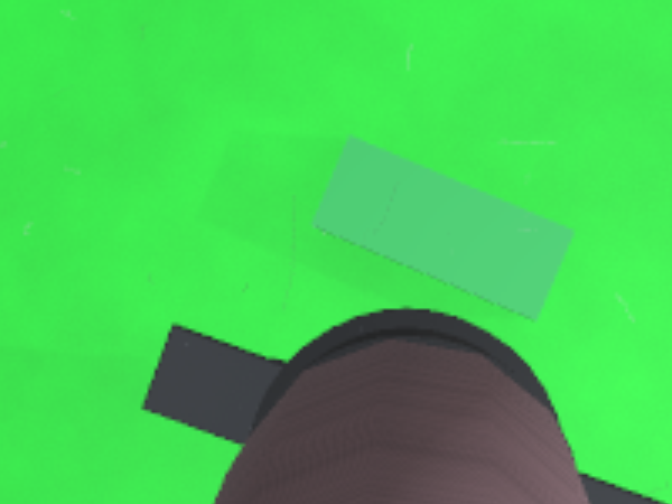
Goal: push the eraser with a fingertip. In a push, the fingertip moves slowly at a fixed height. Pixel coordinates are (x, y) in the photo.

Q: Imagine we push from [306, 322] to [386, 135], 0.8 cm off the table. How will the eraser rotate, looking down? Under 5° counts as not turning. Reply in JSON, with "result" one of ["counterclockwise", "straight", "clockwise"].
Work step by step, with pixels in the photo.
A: In the photo, it goes mostly up.
The center of mass is at [442, 228].
The push's line passes left of the center of mass.
Pushing up, left of the center of mass, turns it clockwise.
Answer: {"result": "clockwise"}
